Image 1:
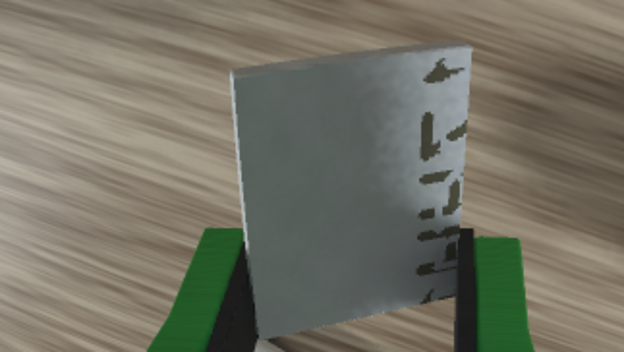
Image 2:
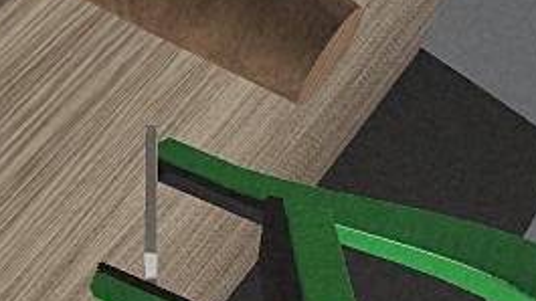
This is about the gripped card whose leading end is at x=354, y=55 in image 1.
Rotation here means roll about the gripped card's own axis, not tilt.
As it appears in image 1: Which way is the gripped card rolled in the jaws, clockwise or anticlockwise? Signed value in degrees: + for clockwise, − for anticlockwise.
-24
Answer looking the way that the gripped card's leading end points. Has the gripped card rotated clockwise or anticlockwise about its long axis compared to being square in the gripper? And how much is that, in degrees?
clockwise, 24°
